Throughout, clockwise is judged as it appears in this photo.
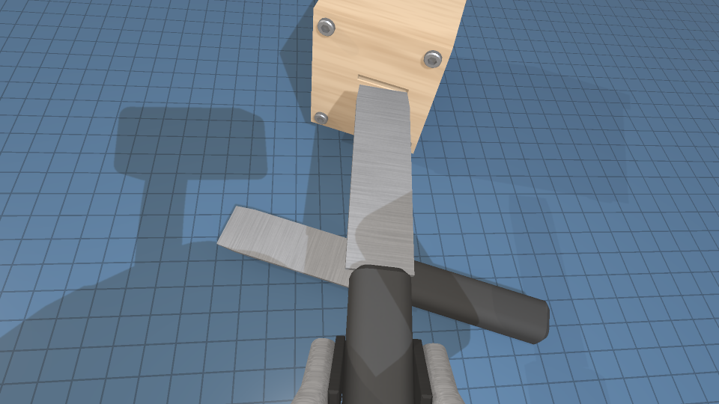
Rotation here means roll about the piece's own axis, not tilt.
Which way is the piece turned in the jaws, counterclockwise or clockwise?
clockwise
